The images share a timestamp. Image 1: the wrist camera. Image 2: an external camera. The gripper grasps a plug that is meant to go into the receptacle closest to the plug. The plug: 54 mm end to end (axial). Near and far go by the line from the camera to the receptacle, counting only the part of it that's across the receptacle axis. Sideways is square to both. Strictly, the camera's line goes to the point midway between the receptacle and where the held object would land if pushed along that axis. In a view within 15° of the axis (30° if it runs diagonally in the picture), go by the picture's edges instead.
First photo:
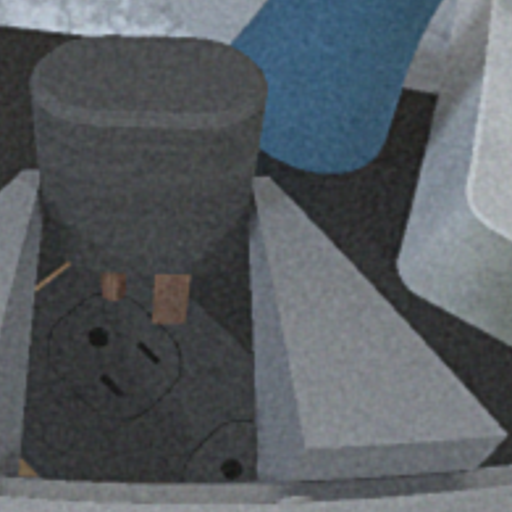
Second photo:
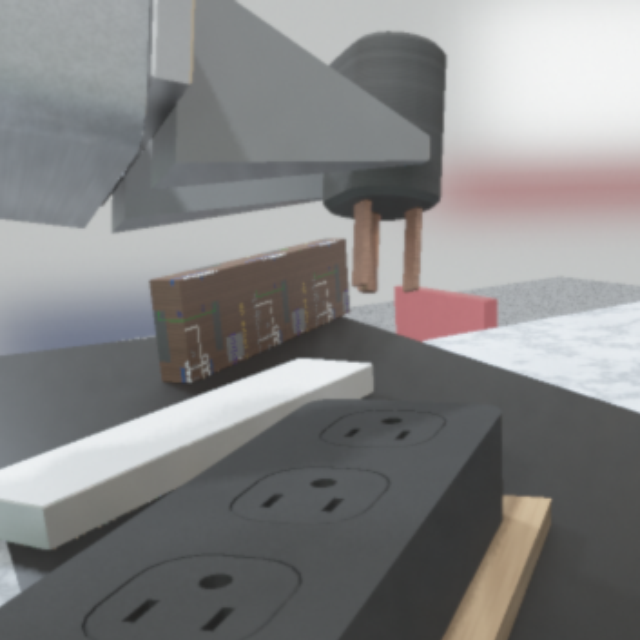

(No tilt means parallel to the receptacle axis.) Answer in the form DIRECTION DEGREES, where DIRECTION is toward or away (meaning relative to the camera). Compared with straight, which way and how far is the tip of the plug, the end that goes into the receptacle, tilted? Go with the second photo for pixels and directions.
toward 14

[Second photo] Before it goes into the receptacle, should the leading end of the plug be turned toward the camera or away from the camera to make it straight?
away

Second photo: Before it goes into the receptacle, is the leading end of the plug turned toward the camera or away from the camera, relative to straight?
toward

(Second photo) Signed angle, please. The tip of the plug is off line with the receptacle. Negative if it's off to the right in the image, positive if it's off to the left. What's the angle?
5°

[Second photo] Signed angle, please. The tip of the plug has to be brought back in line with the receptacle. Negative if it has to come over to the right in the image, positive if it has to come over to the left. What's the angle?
-5°

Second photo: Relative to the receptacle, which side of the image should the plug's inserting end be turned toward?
Right
